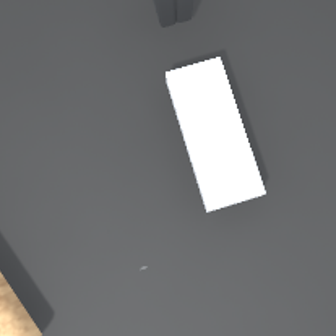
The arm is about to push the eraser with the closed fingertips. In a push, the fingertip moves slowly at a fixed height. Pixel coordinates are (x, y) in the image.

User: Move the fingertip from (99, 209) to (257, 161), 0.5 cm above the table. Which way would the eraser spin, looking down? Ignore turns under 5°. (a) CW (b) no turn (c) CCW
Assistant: c
